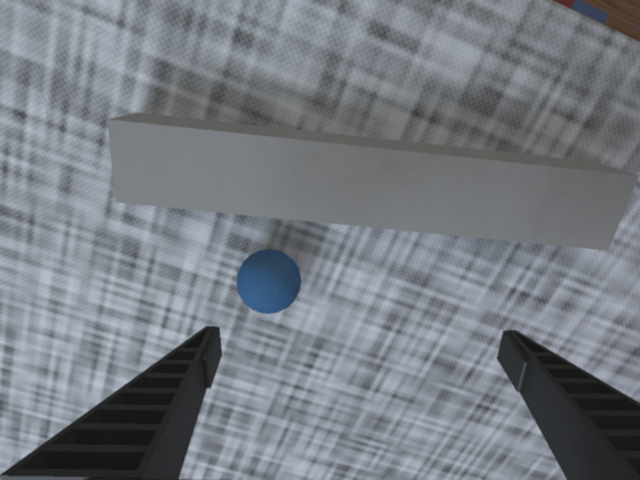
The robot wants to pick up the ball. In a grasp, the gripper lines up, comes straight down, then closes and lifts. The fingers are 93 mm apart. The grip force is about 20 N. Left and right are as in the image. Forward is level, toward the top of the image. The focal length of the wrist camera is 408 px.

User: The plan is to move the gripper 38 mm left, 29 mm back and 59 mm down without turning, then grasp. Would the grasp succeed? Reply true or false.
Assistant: false
